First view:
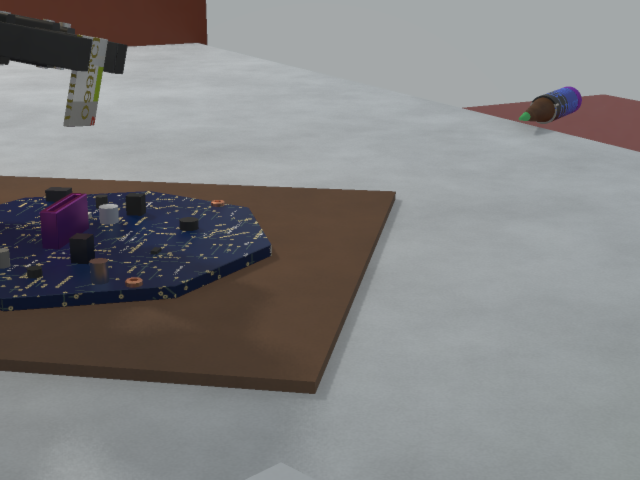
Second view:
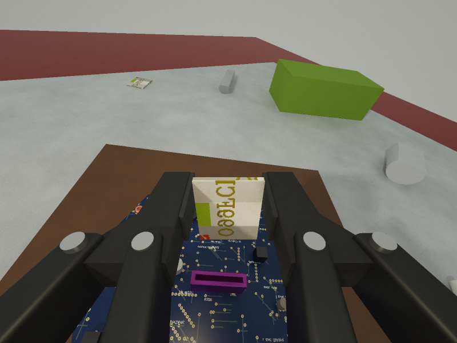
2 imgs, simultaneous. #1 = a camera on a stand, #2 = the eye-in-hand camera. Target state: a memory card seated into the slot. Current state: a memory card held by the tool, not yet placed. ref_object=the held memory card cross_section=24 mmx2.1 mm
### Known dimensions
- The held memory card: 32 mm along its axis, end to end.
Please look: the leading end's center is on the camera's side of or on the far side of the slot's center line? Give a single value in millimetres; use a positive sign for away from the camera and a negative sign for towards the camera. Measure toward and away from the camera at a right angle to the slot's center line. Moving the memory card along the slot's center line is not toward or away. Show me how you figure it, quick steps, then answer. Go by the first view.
The first view: leading end at [79, 125], slot at [63, 202]
The second view: leading end at [228, 237], slot at [219, 278]
Let g be the gap along the axis, d the offset away from the first view's camera, and s the offset to the right in the first view
s ≈ 7.4 mm
In the first view it looks 27.0 mm out along the axis: 0.97 g + 0.24 d = 27.0
In the second view it looks 15.3 mm out along the axis: 0.28 g - 0.68 d + 0.67 s = 15.3
Solving: g = 28.7 mm, d = -3.4 mm
Answer: -3.4
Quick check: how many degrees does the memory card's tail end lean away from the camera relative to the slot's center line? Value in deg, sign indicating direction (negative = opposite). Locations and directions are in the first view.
4
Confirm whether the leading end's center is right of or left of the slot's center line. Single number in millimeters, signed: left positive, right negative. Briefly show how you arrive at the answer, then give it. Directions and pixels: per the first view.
Leading end at [79, 125], slot at [63, 202]
Gap along the axis ≈ 28.7 mm
Pushed straight in, it lands at [84, 203]
Its miss has a component of 20.5 px right
Scale that way ≈ 2.78 px/mm
Offset = 20.5 / 2.78 = 7.4 mm
Answer: -7.4
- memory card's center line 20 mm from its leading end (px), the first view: [87, 70]
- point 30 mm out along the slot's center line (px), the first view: [57, 121]
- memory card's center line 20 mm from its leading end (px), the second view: [228, 204]
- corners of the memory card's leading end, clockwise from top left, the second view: [200, 235], [256, 235], [256, 239], [200, 239]
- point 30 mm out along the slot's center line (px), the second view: [228, 255]
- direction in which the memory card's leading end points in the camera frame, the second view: [0.00, 0.81, 0.58]
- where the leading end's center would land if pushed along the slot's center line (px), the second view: [220, 261]
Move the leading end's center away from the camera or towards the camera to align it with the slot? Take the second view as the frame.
towards
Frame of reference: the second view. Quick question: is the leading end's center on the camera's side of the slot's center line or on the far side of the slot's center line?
far side
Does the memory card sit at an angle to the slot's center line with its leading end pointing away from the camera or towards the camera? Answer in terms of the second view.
towards
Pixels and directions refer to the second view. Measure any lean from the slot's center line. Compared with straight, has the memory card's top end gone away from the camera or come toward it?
Away
